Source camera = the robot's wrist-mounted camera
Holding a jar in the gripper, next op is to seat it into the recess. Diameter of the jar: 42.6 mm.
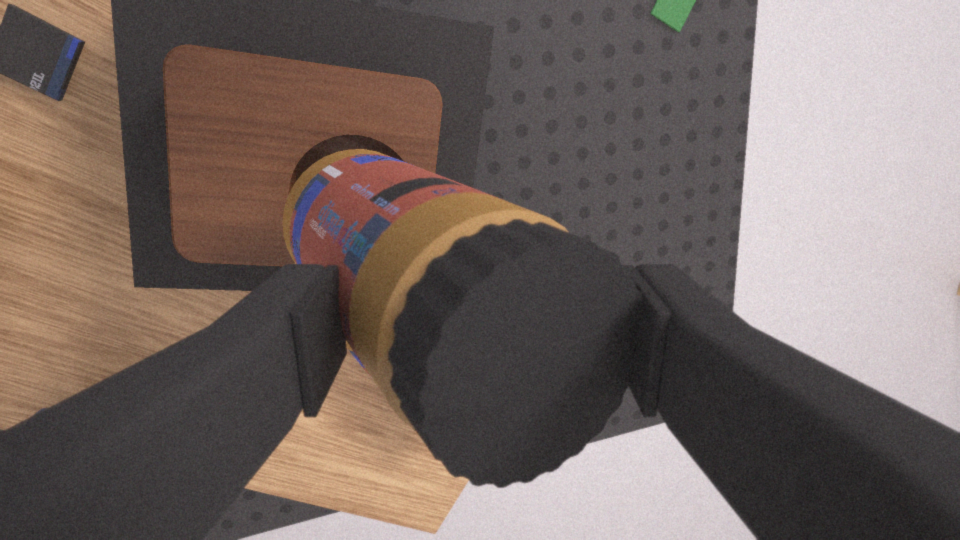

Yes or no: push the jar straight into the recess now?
No. Swing the jar's tail end 15° to the left, pivoting on its leading end. Then guide it straight in.
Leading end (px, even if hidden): [356, 221]
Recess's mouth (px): [354, 198]
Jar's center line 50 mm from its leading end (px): [424, 274]
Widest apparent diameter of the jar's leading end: 130 px
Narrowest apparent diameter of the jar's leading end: 124 px
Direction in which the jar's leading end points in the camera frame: [-0.49, -0.31, 0.82]
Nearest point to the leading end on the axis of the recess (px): [357, 221]
